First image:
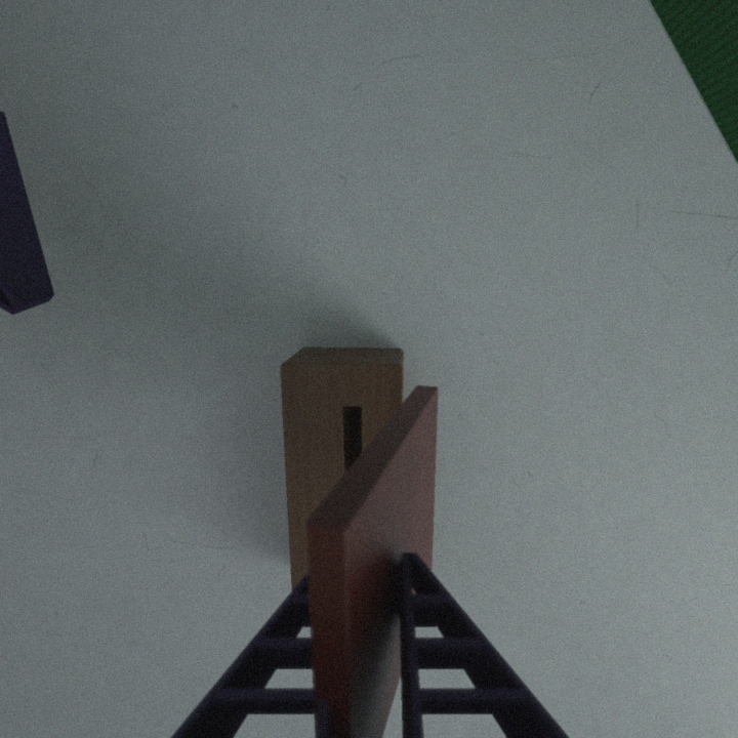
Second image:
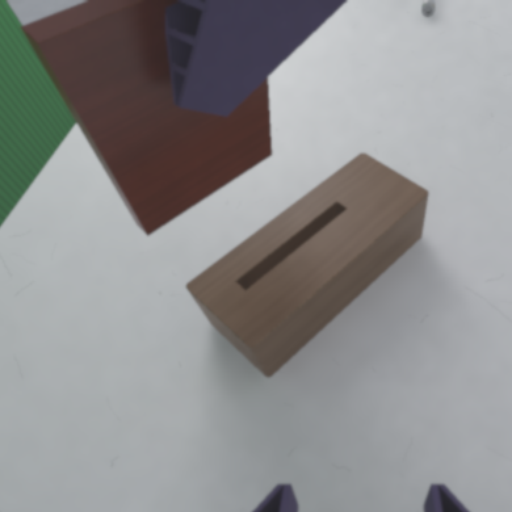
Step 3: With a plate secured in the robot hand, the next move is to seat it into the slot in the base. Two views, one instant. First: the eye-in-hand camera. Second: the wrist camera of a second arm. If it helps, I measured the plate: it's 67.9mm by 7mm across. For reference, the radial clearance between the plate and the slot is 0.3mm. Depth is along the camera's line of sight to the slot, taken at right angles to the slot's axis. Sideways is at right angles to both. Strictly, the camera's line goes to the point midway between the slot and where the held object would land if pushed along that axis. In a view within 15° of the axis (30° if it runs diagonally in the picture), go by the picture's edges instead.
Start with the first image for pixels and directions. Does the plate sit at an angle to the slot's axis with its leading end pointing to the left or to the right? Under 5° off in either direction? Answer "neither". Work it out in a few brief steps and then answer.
Leading end at (425, 480)
50 mm back along its center line: (384, 574)
If it were straight, that would be at (431, 577)
The difference has a component of 46.8 px to the left
At about 4.19 px/mm, that's 46.8 / 4.19 = 11.2 mm
Its back end leans asin(11.2 / 50) = 13° that way, so its leading end points to the right
So: right

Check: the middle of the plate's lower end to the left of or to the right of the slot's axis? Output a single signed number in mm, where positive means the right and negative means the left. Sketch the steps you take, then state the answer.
Leading end at (425, 480), slot at (353, 483)
Gap along the axis ≈ 30.3 mm
Pushed straight in, it lands at (422, 446)
Its miss has a component of 64.9 px to the right
Scale that way ≈ 2.41 px/mm
Offset = 64.9 / 2.41 = 26.9 mm
So: 26.9

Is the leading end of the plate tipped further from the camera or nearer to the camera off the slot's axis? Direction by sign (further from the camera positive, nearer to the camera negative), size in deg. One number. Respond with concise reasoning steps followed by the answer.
If it were straight, the plate would be seen about 27° from end-on
It's seen about 29° from end-on
Its back end leans 29 - 27 = 2° further from the camera, so its leading end points nearer to the camera
So: -2

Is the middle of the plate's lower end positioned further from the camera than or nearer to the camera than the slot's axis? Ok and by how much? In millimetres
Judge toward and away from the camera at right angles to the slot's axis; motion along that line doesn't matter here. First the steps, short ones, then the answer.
The first image: leading end at (425, 480), slot at (353, 483)
The second image: leading end at (209, 188), slot at (294, 242)
Let g be the gap along the axis, d the offset away from the first image's camera, and s the offset to the right in the first image
s ≈ 27.0 mm
In the first image it looks -7.4 mm out along the axis: 0.47 g + 0.87 d - 0.13 s = -7.4
In the second image it looks -30.7 mm across the axis (right is positive): 0.9 d - 0.44 s = -30.7
Solving: g = 30.4 mm, d = -20.9 mm
So: nearer, 20.9 mm

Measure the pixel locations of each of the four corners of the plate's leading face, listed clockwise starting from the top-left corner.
(417, 384), (438, 386), (432, 567), (413, 563)

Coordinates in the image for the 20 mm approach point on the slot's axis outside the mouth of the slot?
(346, 508)

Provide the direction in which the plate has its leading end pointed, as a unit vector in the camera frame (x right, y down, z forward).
[0.31, -0.23, 0.92]

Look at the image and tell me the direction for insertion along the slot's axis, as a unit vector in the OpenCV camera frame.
[0.09, -0.23, 0.97]

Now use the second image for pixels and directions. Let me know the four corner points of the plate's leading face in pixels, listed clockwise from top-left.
(137, 225), (262, 146), (272, 155), (147, 236)

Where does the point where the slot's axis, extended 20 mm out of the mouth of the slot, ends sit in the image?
(287, 214)

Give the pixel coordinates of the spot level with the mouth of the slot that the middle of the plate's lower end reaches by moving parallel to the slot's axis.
(229, 233)

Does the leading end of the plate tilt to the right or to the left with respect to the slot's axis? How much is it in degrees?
left, 7°
